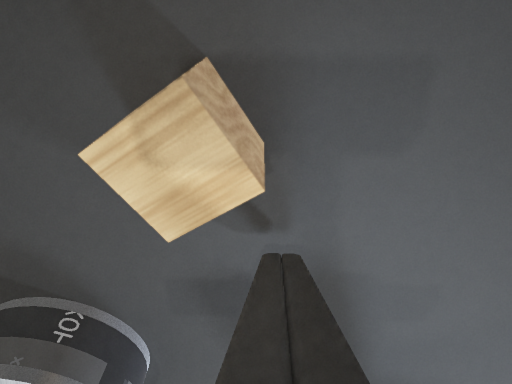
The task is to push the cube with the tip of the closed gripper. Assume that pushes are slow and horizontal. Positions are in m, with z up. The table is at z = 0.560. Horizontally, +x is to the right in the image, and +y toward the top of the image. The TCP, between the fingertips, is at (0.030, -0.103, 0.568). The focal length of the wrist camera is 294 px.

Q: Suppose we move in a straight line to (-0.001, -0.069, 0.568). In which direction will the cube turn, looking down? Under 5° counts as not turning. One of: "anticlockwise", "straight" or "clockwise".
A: clockwise
